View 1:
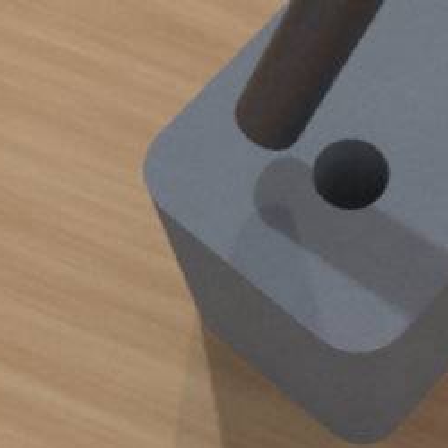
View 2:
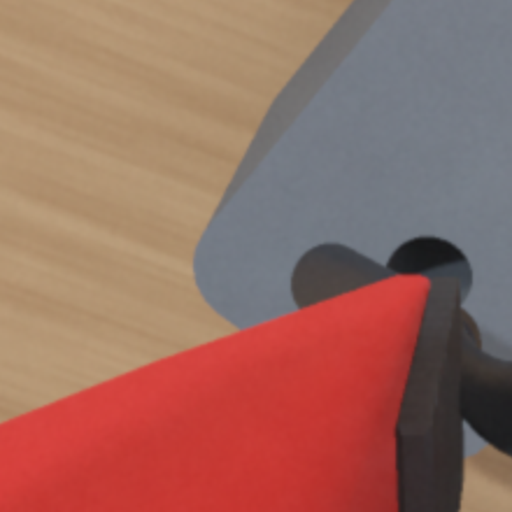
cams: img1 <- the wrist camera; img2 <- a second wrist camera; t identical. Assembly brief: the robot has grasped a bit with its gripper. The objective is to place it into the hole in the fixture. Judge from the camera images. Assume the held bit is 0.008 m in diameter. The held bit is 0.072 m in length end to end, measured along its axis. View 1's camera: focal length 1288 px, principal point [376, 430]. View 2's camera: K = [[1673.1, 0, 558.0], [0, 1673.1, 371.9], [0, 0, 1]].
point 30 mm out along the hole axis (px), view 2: [405, 408]
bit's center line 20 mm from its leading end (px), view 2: [392, 321]
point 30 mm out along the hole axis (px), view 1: [345, 39]
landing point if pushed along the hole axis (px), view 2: [336, 253]
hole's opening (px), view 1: [350, 174]
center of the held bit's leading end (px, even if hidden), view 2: [327, 281]
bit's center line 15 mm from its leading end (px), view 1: [315, 39]
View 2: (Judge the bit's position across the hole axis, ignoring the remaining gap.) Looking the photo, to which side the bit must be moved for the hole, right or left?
Right
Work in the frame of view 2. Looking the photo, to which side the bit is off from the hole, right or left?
Left
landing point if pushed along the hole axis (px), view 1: [270, 153]
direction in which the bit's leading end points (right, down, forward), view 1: [-0.41, 0.39, 0.83]
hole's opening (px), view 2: [428, 277]
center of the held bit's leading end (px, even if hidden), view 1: [265, 124]
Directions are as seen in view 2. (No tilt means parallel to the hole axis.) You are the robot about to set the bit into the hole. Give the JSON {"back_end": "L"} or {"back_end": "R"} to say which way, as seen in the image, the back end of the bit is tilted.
{"back_end": "R"}
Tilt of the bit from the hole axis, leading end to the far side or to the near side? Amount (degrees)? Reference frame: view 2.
far side, 18 deg
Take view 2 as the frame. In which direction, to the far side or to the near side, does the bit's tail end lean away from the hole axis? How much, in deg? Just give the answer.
near side, 18 deg
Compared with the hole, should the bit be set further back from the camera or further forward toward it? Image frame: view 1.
Further forward
